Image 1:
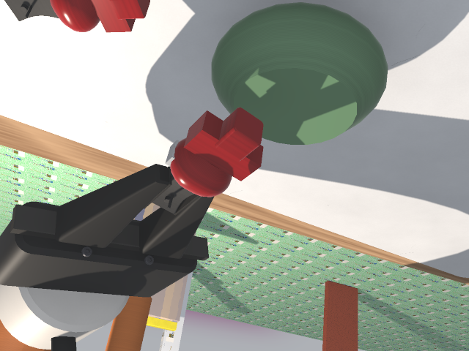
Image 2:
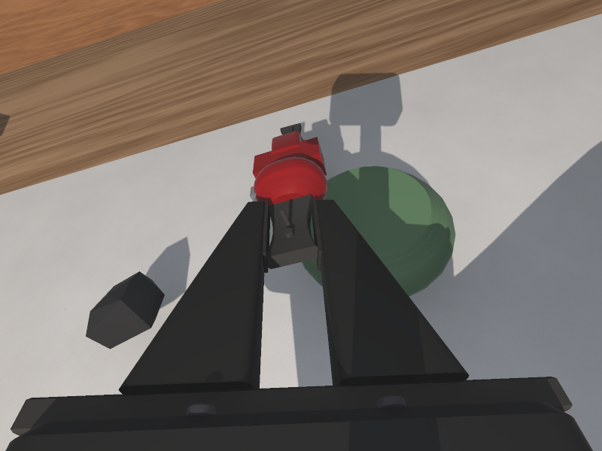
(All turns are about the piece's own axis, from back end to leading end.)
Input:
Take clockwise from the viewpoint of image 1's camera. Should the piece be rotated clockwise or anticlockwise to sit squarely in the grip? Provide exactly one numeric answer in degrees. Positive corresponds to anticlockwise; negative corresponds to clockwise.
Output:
17
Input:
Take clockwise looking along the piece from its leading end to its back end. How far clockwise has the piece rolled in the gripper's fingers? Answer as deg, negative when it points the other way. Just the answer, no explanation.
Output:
17
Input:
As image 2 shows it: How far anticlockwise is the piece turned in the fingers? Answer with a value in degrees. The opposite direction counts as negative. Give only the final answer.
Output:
17
